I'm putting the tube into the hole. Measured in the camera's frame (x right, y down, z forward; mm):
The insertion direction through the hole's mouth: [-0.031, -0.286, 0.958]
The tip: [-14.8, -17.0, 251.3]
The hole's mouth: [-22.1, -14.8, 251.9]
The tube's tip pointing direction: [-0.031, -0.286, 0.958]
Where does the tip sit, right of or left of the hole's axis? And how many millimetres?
right, 7 mm
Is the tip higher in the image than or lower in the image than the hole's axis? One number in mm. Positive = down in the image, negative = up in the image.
-2
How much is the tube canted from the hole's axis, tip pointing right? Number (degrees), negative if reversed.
0
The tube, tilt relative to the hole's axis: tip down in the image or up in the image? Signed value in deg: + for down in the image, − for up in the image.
0
